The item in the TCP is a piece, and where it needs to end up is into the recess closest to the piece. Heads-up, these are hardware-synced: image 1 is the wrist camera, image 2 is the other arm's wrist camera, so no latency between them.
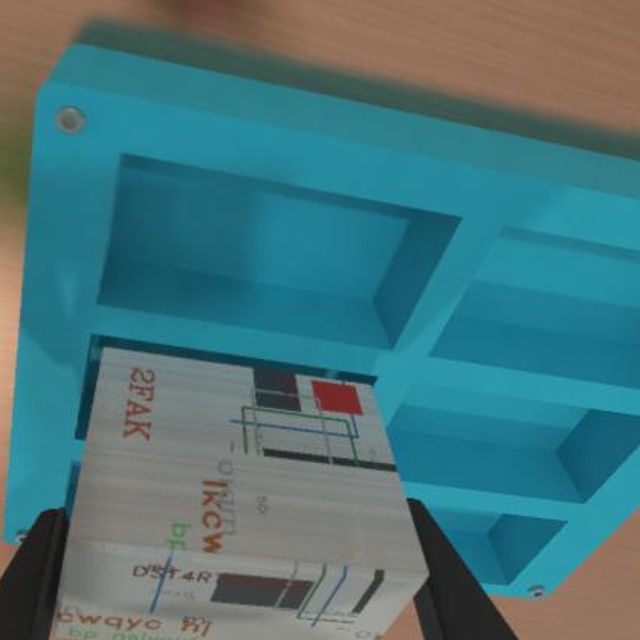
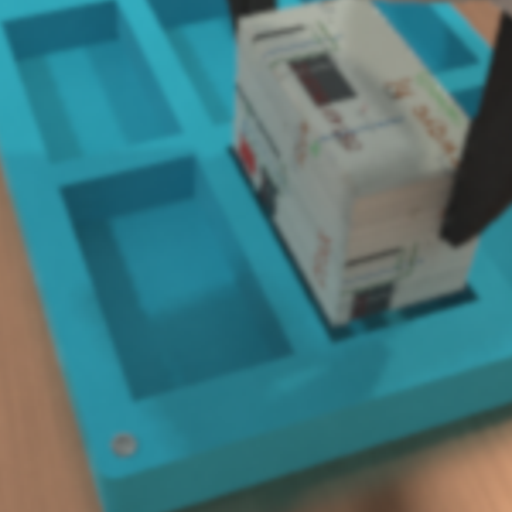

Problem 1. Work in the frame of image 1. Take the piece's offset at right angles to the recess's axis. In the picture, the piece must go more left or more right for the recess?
More left
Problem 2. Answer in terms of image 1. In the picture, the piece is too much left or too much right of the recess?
Too much right
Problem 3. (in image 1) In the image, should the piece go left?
Yes
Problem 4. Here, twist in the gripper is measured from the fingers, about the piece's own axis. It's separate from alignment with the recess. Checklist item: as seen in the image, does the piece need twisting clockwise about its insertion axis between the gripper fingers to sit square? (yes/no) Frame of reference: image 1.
No
